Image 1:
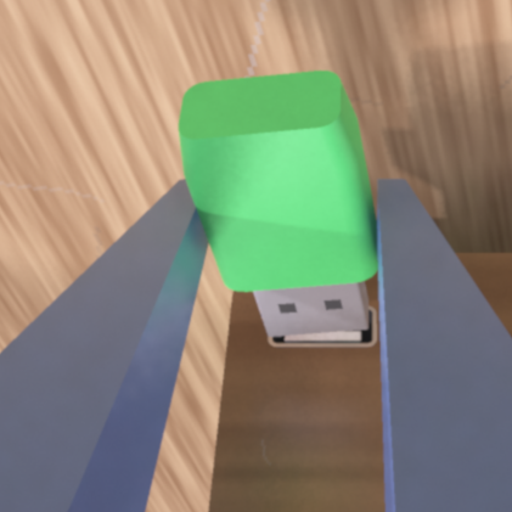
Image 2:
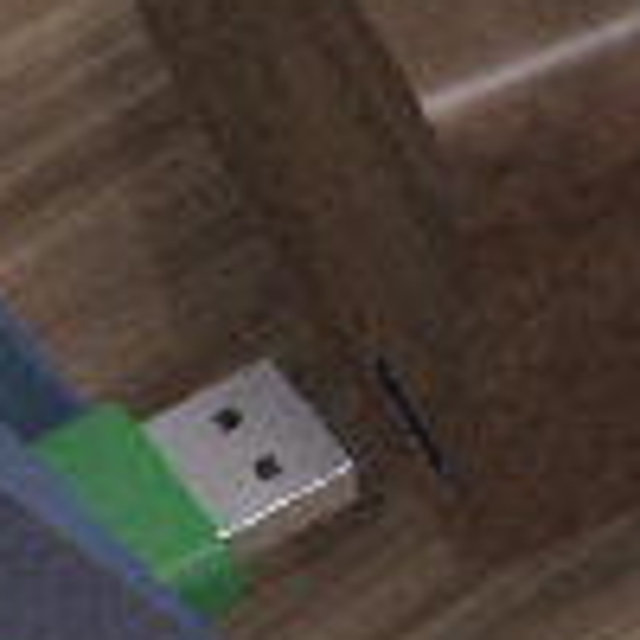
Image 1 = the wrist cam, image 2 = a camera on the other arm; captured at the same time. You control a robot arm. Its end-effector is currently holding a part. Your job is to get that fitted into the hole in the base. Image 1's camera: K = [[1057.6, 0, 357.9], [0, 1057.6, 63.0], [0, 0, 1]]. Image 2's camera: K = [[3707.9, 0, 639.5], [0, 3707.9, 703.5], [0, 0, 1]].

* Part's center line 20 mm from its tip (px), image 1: (289, 211)
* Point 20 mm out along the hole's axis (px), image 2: (168, 519)
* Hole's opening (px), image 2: (410, 416)
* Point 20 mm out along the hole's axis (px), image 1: (319, 222)
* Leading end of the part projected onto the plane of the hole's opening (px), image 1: (320, 355)
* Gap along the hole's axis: 7.7 mm
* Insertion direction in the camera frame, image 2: [0.89, -0.40, 0.23]

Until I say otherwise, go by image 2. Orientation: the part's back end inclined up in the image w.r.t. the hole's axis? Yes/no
No

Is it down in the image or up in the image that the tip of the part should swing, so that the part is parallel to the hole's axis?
Down
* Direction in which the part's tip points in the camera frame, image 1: [0.13, 0.73, 0.67]
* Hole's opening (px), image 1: (322, 326)
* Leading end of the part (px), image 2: (314, 425)

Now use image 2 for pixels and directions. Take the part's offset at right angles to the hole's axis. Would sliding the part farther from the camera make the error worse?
No

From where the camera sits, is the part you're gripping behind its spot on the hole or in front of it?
In front
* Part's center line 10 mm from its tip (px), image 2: (199, 488)

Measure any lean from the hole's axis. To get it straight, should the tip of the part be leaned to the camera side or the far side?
Lean it 6° to the camera side.
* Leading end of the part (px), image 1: (318, 318)
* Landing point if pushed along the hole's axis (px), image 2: (408, 386)

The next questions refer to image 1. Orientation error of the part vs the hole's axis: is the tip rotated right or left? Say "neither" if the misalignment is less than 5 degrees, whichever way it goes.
Right

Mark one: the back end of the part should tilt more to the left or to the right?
right
